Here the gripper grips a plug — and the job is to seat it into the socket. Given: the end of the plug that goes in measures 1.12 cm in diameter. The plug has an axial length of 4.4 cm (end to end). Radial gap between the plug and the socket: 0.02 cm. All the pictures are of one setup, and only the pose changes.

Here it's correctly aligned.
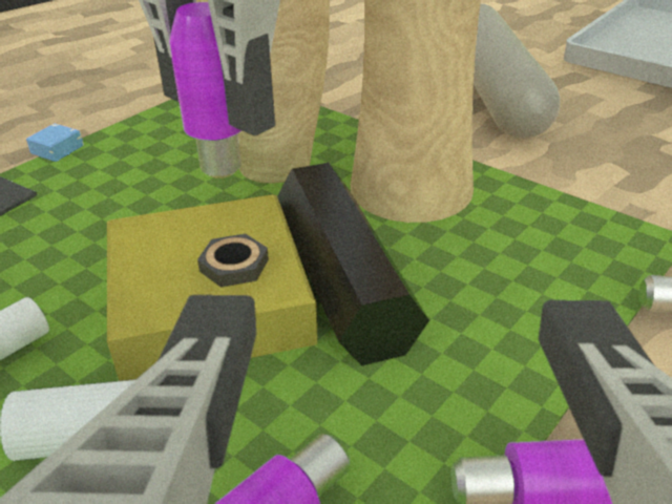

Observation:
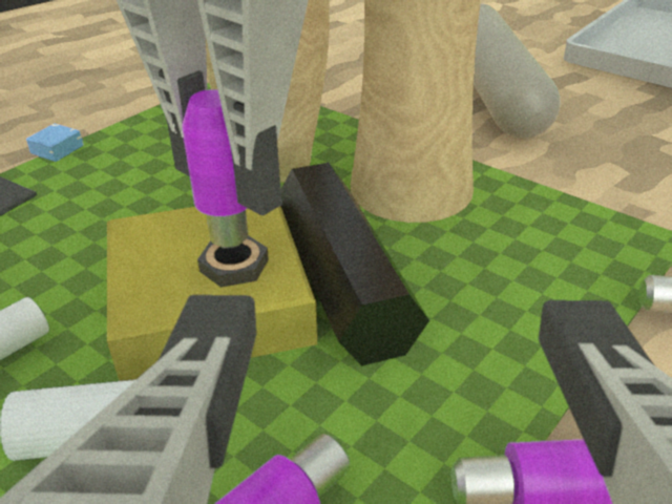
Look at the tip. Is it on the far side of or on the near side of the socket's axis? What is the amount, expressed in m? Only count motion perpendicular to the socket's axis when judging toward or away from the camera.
0.003 m to the near side
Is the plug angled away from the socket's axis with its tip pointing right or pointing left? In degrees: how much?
0 degrees
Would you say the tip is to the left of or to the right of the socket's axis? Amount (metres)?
0.000 m
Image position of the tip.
[229, 239]
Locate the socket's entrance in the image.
[232, 253]

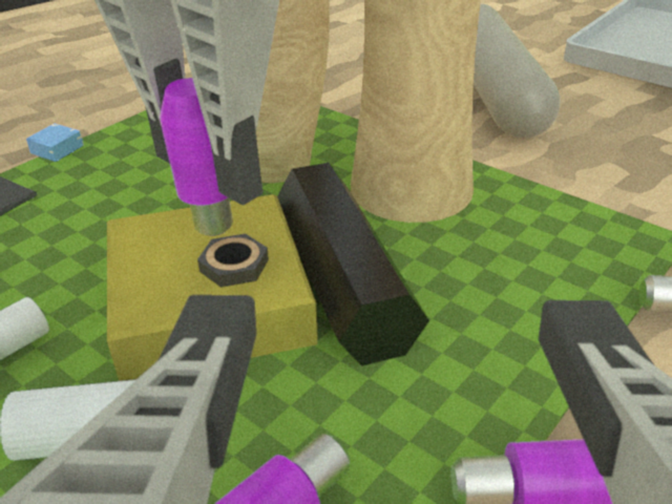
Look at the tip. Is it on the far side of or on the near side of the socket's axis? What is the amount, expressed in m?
0.001 m to the near side
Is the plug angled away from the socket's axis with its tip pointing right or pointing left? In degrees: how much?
2 degrees right
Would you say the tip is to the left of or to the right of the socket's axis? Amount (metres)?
0.004 m left
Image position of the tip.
[214, 227]
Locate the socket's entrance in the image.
[232, 253]

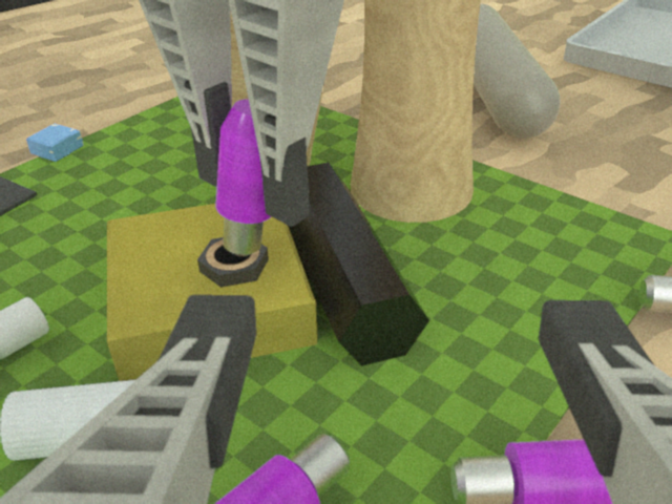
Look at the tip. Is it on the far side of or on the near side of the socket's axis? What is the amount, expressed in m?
0.004 m to the near side
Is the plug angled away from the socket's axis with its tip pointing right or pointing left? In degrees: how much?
10 degrees left
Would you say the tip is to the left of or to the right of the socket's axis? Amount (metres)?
0.003 m right
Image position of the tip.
[241, 248]
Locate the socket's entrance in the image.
[232, 253]

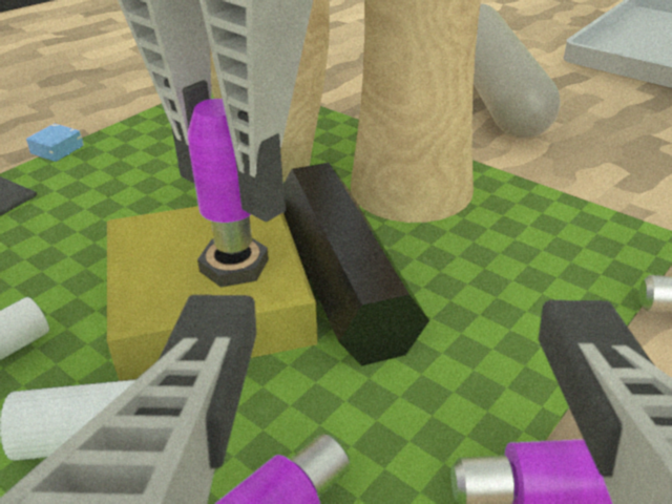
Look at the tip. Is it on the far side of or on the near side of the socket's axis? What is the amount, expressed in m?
0.002 m to the near side
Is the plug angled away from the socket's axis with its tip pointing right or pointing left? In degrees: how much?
0 degrees
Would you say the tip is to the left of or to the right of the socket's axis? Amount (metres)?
0.001 m right
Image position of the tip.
[233, 245]
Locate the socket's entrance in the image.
[232, 253]

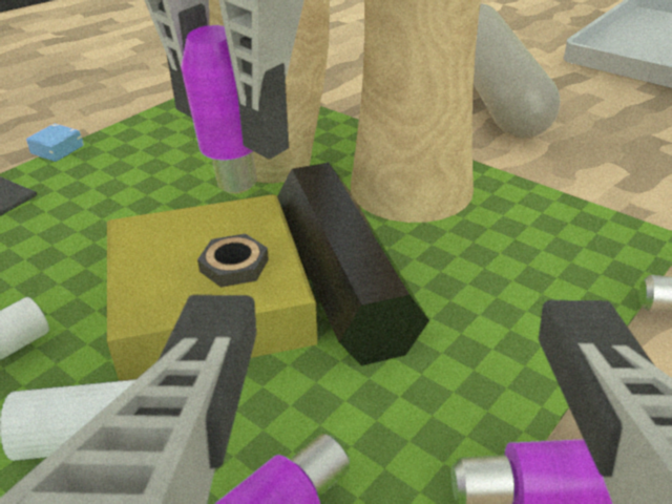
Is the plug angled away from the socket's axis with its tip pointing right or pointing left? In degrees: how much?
3 degrees right
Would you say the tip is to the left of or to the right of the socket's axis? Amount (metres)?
0.004 m right
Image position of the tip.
[238, 185]
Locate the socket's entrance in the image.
[232, 253]

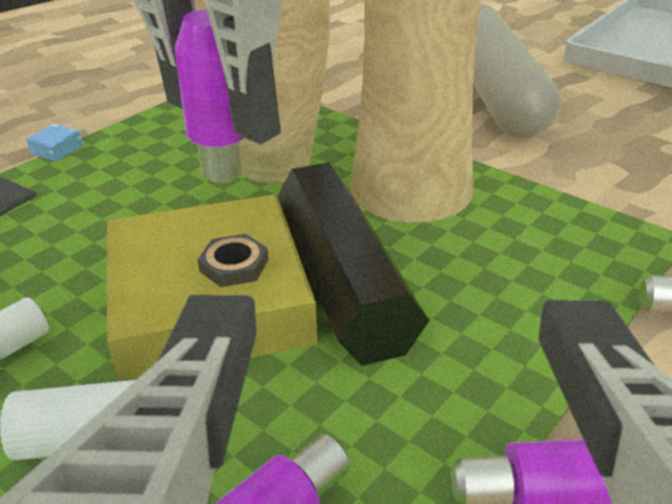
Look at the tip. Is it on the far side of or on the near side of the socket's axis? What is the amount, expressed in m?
0.000 m
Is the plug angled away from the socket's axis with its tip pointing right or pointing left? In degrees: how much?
2 degrees left
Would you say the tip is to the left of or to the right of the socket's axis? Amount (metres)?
0.000 m
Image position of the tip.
[222, 175]
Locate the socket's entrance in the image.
[232, 253]

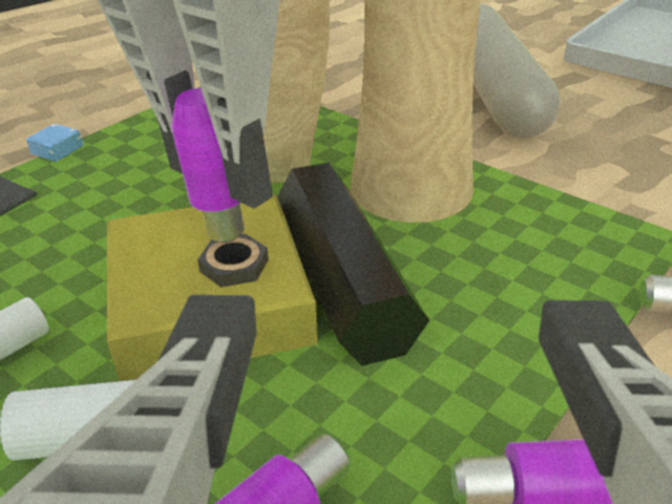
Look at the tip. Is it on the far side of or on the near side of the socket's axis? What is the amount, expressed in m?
0.001 m to the far side
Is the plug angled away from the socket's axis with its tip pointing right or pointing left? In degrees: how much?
4 degrees right
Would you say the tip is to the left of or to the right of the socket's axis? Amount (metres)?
0.001 m left
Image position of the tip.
[227, 234]
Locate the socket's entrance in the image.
[232, 253]
